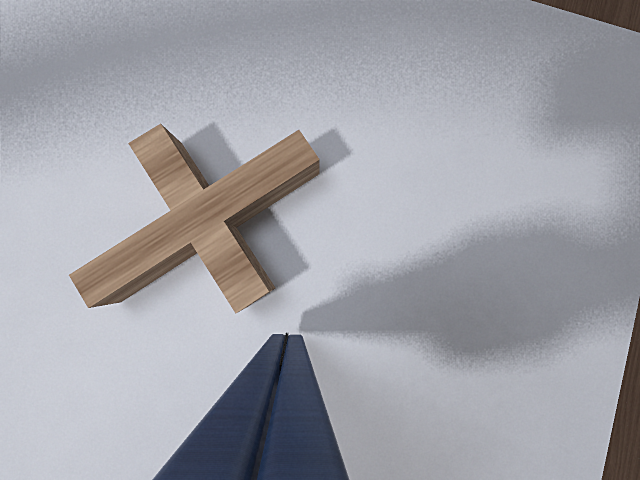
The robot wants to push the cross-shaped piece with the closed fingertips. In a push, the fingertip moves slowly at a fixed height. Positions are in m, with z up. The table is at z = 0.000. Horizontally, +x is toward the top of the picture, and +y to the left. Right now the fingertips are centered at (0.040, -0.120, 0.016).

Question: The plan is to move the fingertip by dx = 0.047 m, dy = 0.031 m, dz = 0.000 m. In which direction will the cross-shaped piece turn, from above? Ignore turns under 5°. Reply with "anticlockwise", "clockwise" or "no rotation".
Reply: no rotation

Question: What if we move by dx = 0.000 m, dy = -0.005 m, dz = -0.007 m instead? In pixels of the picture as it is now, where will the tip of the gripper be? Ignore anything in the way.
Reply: (297, 338)

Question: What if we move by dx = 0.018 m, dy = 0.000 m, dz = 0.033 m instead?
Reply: (279, 317)
